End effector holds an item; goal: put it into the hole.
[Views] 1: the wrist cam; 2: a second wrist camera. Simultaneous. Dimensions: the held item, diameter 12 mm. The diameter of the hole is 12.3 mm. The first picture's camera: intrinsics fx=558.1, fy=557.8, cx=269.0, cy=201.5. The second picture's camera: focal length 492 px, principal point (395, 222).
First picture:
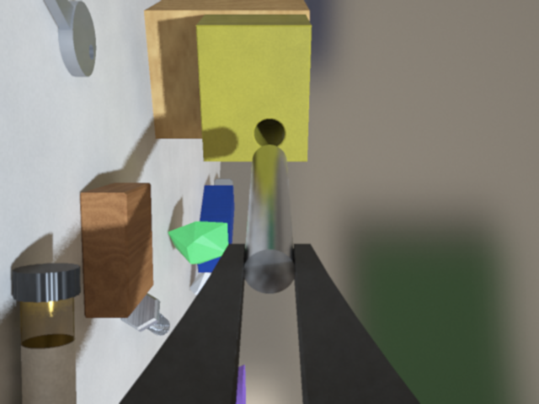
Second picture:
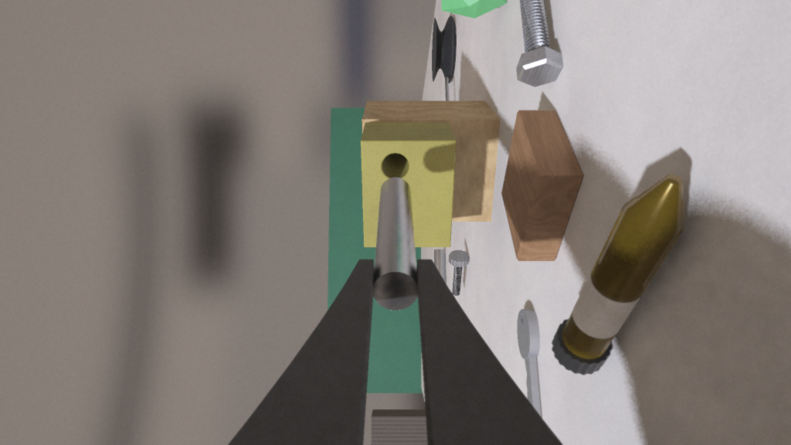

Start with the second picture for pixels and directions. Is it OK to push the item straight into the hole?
Yes. It's lined up and straight, so push it straight in.
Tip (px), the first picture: (269, 161)
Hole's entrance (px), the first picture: (269, 133)
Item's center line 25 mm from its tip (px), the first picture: (269, 191)
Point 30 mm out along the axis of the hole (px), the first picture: (269, 161)
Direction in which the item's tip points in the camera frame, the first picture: [0.00, -0.43, 0.90]
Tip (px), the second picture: (395, 191)
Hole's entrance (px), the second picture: (395, 166)
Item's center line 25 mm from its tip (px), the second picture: (395, 218)
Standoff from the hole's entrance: 30 mm
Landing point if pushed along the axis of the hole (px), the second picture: (395, 166)
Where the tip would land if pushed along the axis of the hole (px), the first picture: (269, 133)
